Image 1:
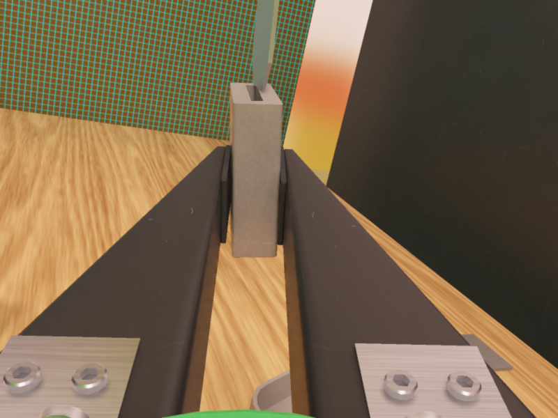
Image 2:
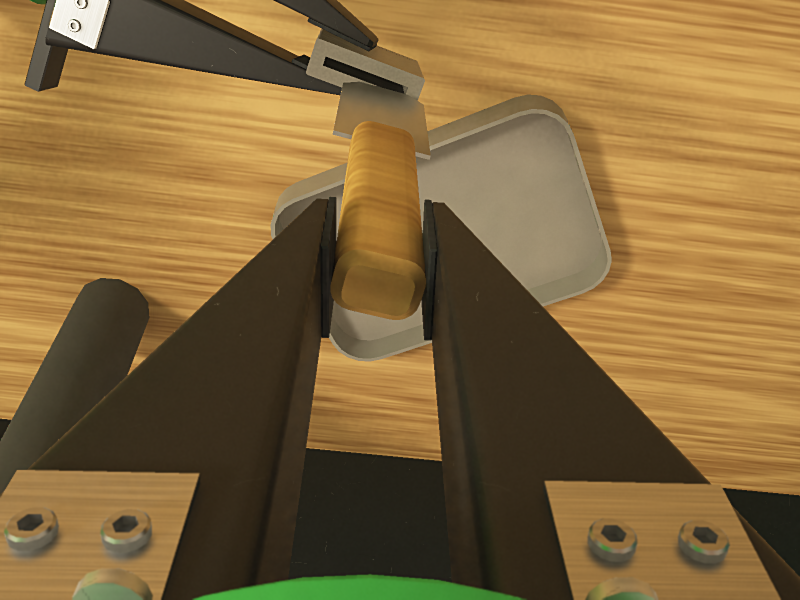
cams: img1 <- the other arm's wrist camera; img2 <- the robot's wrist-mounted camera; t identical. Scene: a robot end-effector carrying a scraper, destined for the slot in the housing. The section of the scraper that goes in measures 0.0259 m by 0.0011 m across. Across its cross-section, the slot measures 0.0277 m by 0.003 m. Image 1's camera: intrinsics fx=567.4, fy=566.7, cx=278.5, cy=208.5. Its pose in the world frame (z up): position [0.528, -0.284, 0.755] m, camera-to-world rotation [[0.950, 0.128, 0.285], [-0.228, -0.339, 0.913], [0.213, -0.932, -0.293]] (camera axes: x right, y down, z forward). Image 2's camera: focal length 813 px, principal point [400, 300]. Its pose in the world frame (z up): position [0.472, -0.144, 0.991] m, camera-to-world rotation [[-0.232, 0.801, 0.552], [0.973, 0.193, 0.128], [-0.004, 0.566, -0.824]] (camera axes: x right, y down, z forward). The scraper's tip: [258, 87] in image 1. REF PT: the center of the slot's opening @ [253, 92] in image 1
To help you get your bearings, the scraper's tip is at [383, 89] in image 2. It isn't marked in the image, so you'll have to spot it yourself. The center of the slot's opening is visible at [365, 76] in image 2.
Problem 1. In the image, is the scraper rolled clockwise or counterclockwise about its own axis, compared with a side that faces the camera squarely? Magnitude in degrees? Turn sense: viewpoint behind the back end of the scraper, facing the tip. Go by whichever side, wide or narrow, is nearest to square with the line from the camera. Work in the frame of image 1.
counterclockwise, 10 deg

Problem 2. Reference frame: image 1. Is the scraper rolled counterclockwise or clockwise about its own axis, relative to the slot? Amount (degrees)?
counterclockwise, 5 deg

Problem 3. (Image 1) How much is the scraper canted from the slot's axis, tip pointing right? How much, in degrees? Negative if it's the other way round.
-5

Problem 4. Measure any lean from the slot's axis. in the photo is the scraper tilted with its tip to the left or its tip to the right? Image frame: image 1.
left

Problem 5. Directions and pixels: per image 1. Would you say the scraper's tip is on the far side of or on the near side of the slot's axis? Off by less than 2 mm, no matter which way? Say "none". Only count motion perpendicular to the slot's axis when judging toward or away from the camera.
far side

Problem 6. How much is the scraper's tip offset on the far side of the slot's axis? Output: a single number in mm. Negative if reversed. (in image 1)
7

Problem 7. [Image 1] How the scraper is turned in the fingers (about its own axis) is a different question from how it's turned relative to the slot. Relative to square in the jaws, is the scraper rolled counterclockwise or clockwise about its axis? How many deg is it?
clockwise, 13 deg

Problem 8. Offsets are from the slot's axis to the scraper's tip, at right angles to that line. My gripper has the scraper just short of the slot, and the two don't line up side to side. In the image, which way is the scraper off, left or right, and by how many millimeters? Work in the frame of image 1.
Right, 1 mm

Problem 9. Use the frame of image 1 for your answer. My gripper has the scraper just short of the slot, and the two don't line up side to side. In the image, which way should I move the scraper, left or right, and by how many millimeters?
Left, 1 mm
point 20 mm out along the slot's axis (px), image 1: [255, 12]
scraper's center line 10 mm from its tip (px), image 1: [262, 50]
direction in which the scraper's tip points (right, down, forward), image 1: [-0.12, 0.94, 0.33]
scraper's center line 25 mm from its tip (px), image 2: [382, 110]
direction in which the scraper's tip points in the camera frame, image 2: [-0.01, -0.48, 0.88]
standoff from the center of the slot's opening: 0 mm
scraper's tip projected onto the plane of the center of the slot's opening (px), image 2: [383, 88]
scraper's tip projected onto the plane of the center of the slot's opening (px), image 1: [258, 89]
